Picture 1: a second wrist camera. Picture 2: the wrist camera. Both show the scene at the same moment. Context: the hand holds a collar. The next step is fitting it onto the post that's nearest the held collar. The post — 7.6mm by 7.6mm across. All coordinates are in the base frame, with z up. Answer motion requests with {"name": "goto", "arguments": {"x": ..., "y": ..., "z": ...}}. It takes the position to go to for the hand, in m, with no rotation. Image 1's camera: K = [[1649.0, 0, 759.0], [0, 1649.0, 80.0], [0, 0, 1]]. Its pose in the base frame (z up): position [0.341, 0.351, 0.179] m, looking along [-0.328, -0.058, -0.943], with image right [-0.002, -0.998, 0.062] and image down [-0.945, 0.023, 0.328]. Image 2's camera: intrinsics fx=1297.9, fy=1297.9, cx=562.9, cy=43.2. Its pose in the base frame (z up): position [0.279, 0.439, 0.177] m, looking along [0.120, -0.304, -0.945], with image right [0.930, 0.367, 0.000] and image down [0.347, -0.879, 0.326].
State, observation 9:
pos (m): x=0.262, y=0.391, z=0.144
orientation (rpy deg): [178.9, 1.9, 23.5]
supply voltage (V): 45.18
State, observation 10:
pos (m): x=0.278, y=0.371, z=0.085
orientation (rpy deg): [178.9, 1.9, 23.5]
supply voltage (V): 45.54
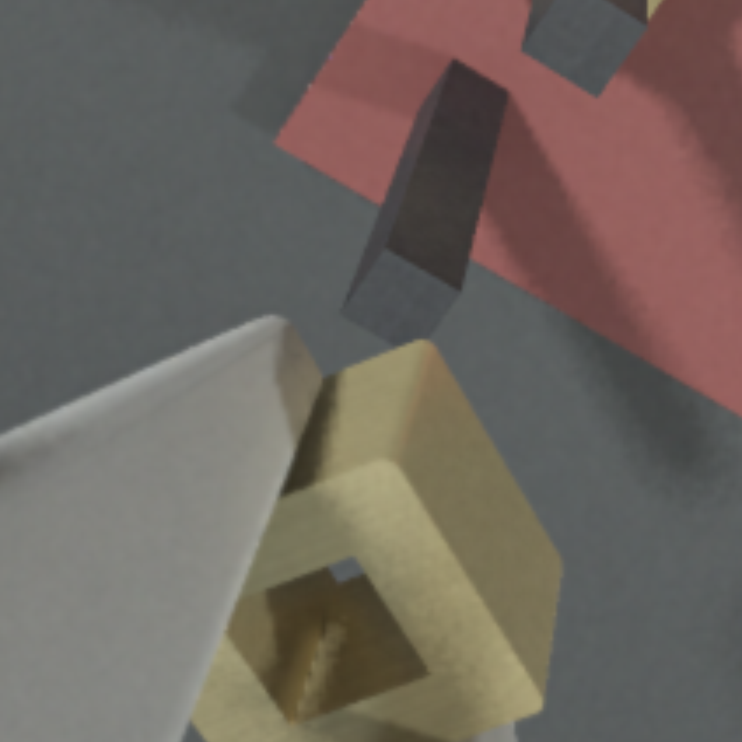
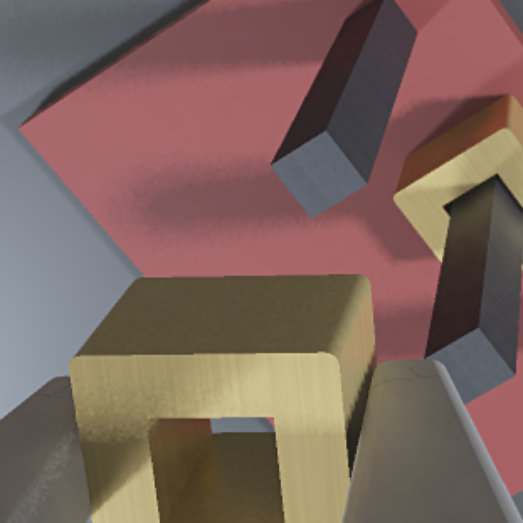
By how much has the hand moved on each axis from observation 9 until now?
x=0.016, y=-0.020, z=-0.059
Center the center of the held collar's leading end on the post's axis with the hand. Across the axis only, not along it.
{"name": "goto", "arguments": {"x": 0.276, "y": 0.374, "z": 0.085}}
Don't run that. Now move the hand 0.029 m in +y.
{"name": "goto", "arguments": {"x": 0.278, "y": 0.400, "z": 0.085}}
